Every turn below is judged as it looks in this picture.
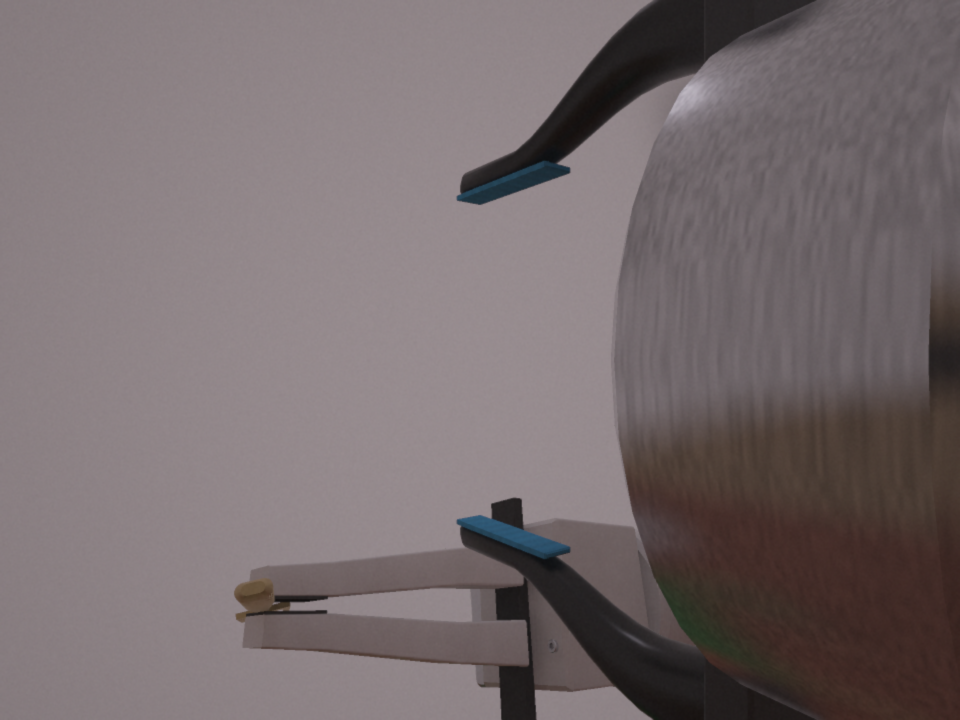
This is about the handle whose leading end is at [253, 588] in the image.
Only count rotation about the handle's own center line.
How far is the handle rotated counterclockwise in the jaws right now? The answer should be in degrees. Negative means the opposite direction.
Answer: 12.3
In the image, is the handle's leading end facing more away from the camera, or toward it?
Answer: Toward
